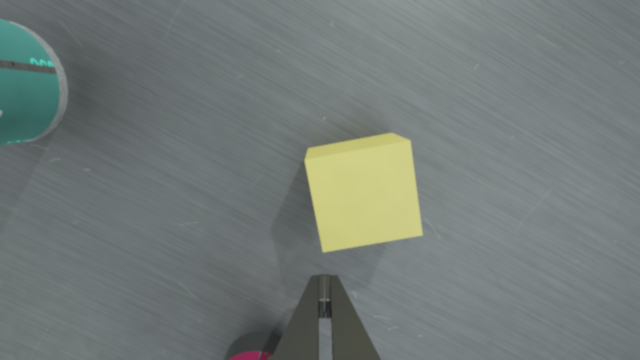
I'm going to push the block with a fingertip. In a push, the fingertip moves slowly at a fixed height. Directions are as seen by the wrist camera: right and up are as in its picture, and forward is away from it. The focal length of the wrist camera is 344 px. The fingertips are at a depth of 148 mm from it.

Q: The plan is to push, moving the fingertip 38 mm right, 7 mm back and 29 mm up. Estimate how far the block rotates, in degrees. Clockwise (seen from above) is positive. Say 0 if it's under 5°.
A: -21

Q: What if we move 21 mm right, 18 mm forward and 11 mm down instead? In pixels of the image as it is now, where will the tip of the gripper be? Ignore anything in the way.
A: (368, 293)

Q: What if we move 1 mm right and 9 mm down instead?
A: (327, 303)

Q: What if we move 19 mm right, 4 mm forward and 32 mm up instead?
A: (366, 207)
